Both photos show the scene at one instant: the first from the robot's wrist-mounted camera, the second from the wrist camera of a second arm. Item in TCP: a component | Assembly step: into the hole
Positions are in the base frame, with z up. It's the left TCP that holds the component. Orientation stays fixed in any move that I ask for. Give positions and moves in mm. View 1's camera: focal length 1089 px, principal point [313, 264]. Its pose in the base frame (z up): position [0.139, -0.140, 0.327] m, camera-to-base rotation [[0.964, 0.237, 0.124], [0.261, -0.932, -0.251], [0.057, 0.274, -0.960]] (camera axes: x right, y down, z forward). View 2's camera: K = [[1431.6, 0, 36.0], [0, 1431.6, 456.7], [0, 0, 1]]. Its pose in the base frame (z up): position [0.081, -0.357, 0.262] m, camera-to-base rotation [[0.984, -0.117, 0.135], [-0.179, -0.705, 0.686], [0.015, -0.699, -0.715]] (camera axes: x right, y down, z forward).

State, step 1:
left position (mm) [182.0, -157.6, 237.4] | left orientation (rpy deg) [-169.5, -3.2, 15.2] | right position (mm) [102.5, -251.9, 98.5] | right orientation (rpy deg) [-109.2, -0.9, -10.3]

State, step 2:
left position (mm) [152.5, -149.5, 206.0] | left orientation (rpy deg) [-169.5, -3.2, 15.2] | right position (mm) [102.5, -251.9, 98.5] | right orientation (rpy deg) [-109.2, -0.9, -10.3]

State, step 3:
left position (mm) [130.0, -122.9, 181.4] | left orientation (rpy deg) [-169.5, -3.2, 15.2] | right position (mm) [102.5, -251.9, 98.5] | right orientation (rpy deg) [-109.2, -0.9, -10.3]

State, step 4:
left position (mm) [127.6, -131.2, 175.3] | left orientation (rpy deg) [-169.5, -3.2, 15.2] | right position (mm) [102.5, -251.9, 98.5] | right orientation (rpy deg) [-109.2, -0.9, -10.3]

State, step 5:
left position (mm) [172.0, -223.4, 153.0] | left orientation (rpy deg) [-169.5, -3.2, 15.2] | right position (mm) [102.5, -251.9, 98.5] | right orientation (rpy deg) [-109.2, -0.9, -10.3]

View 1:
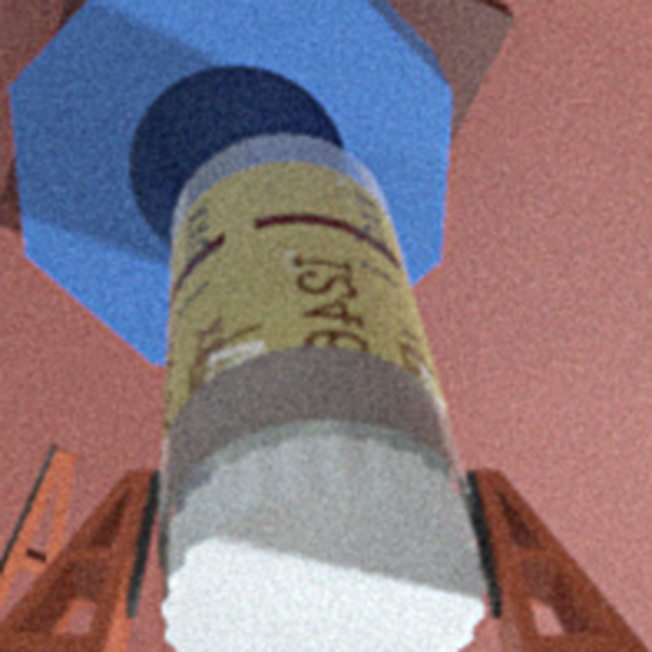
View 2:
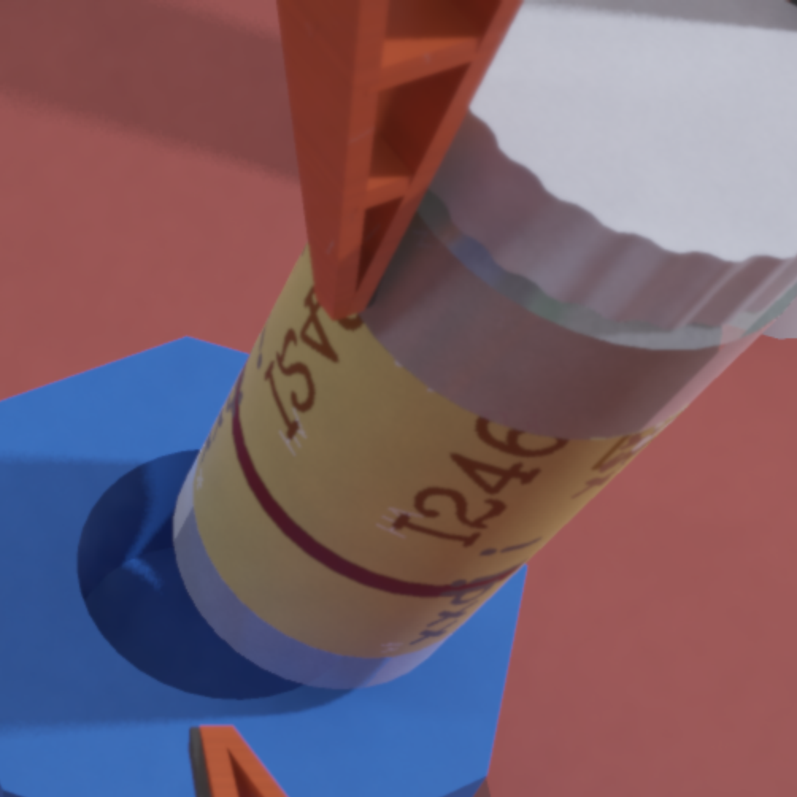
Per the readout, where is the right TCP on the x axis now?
102.5 mm
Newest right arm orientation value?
[-109.2, -0.9, -10.3]
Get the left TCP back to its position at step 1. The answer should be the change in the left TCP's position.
[10.0, 65.8, 84.4]
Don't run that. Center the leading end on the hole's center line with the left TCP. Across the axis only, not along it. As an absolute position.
[158.5, -216.4, 153.7]
